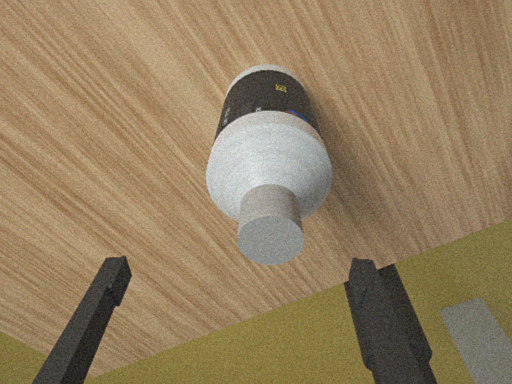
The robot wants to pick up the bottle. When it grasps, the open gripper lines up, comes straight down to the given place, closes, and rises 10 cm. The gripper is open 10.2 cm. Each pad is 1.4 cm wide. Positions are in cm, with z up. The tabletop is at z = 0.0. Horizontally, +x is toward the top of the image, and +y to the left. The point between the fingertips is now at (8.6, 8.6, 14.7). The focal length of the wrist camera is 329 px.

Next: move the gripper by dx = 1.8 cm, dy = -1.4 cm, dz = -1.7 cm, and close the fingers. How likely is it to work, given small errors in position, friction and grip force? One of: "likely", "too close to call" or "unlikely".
likely

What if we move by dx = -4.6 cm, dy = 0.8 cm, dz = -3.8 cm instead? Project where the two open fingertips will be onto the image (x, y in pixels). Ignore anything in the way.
(152, 269) and (312, 270)

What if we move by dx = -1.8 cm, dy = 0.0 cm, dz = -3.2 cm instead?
(154, 245) and (332, 246)

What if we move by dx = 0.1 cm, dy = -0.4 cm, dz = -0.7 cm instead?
(142, 253) and (356, 255)

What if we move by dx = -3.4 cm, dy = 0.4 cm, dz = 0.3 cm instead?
(135, 314) and (332, 316)

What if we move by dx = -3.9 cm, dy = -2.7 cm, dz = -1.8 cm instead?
(201, 289) and (379, 291)

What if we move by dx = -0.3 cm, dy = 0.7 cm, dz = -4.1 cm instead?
(141, 214) and (321, 215)

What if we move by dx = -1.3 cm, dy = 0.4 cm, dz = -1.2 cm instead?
(135, 264) and (333, 265)

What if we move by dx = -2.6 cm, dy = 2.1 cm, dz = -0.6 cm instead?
(104, 290) and (298, 292)
